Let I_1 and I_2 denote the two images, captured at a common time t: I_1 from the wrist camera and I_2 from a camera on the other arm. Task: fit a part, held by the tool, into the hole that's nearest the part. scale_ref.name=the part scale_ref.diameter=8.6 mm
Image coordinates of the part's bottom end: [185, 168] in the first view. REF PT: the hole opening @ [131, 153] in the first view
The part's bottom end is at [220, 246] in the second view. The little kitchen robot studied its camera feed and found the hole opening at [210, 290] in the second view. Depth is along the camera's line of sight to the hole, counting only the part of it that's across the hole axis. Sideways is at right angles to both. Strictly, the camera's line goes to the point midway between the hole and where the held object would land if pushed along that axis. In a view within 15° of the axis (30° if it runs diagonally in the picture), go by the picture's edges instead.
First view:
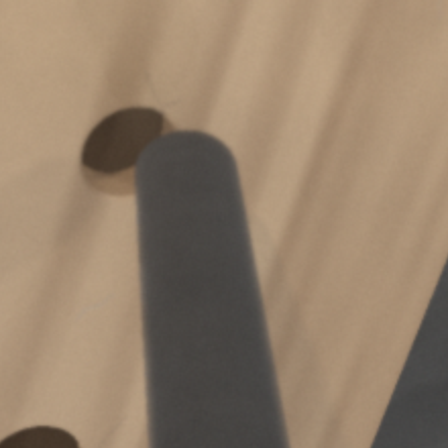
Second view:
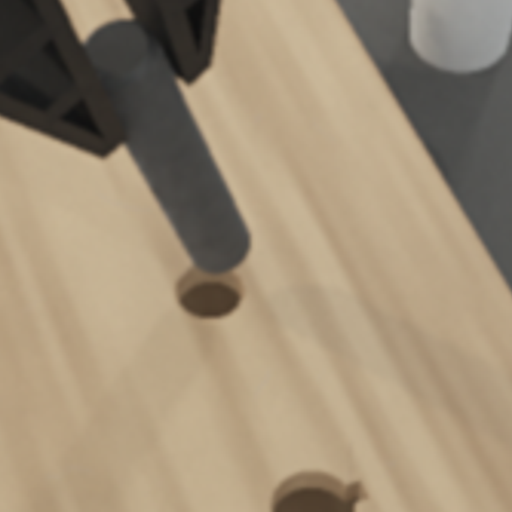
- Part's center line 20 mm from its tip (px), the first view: [204, 323]
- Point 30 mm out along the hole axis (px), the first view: [265, 377]
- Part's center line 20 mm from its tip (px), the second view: [182, 174]
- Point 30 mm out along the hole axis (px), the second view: [204, 142]
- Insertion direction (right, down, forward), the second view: [0.03, 0.56, 0.83]
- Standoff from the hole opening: 0.0057 m
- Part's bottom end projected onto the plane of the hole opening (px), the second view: [221, 272]
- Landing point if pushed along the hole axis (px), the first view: [163, 135]
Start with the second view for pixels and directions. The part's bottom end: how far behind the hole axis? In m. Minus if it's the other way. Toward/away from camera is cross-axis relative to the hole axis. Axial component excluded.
0.0028
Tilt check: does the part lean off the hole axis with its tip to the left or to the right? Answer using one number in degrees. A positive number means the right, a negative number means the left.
12
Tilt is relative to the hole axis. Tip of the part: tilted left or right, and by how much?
Right by 12°
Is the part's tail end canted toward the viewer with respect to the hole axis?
Yes
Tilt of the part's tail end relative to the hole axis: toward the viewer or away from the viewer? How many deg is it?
10° toward
